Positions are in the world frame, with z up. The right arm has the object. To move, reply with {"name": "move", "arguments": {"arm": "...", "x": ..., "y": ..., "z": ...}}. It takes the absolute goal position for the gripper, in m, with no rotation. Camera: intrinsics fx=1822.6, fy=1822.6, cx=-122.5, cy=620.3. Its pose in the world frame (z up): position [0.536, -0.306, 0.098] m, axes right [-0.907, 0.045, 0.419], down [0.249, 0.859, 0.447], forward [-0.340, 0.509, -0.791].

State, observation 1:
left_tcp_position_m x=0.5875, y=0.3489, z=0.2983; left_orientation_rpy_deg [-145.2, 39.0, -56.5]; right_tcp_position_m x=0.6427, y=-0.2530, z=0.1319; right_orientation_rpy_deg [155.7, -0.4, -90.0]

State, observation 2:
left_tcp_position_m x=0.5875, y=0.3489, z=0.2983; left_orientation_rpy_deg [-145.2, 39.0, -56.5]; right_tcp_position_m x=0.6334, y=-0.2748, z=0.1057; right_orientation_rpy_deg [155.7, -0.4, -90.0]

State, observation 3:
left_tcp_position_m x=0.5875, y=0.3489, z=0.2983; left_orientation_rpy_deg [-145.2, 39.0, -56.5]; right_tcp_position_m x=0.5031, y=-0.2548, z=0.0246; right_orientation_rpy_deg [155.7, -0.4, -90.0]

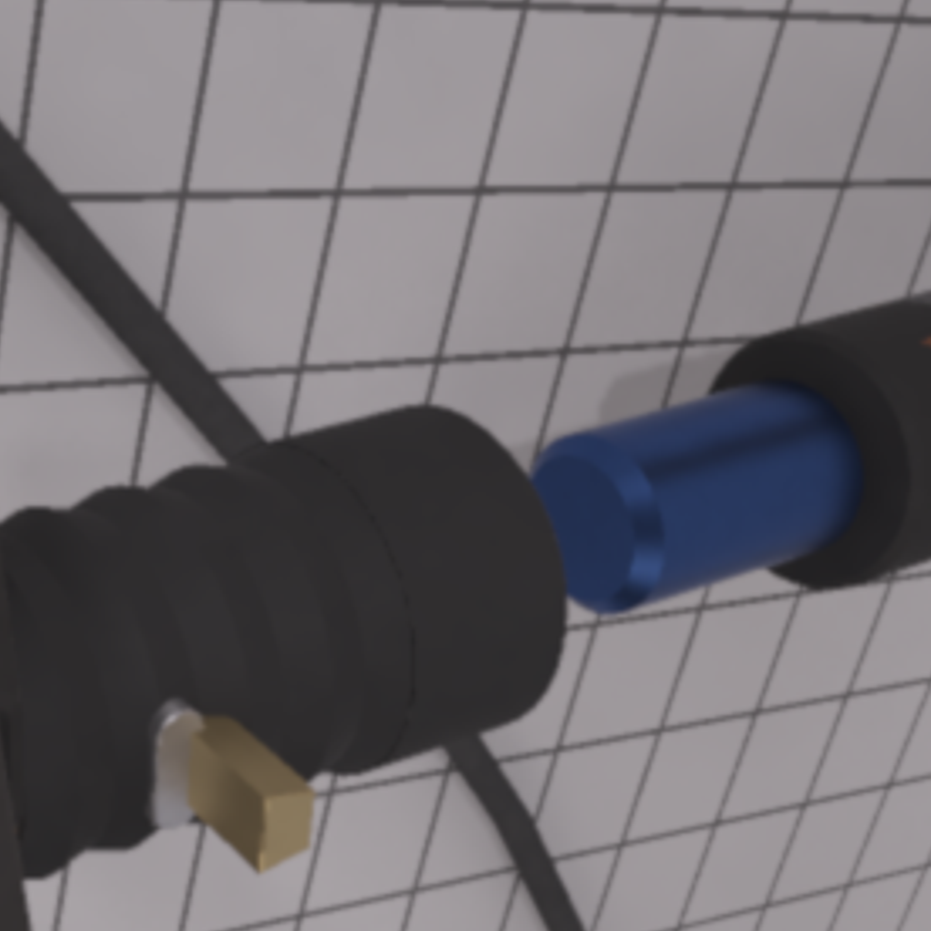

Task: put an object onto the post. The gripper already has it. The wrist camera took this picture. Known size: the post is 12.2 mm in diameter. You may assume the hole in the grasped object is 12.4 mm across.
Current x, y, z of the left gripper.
x=0.5875, y=0.3489, z=0.2983

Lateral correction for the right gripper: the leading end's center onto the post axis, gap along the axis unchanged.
{"name": "move", "arguments": {"arm": "right", "x": 0.5031, "y": -0.2493, "z": 0.0173}}

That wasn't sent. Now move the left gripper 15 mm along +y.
{"name": "move", "arguments": {"arm": "left", "x": 0.5875, "y": 0.3639, "z": 0.2983}}

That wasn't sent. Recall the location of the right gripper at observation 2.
x=0.6334, y=-0.2748, z=0.1057
